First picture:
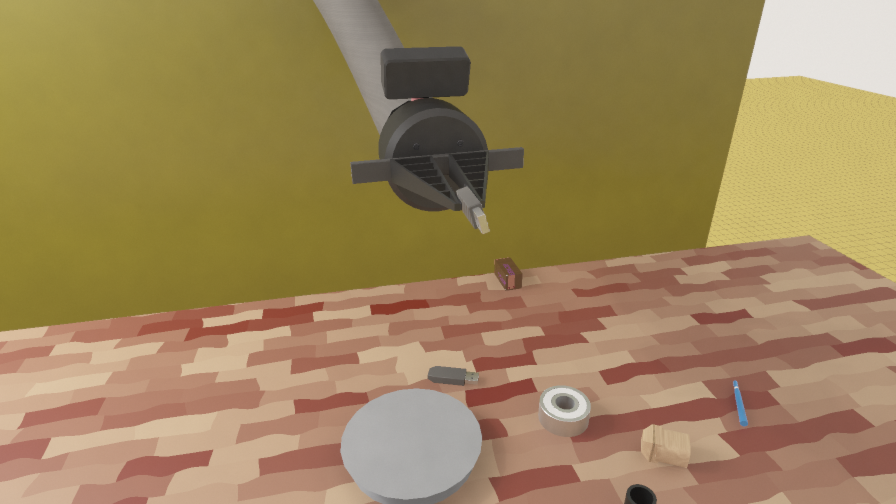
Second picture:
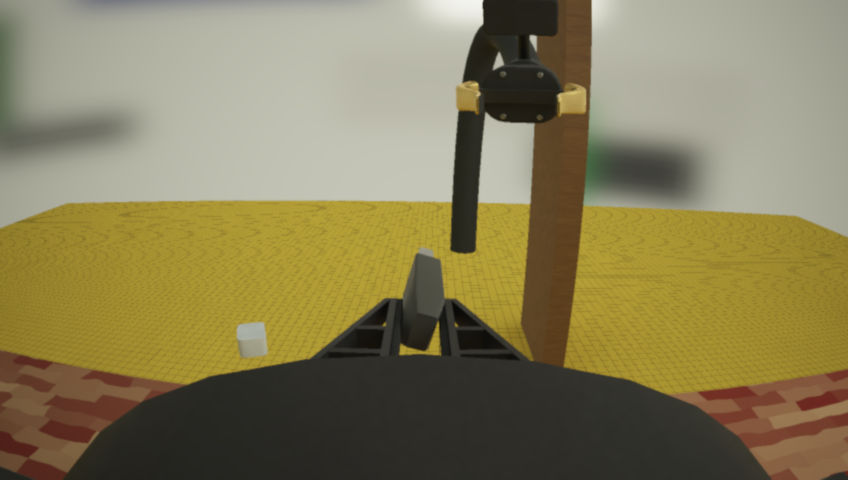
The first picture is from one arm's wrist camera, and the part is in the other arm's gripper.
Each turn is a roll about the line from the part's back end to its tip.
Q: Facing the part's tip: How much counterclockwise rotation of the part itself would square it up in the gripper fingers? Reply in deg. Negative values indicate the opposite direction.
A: -16
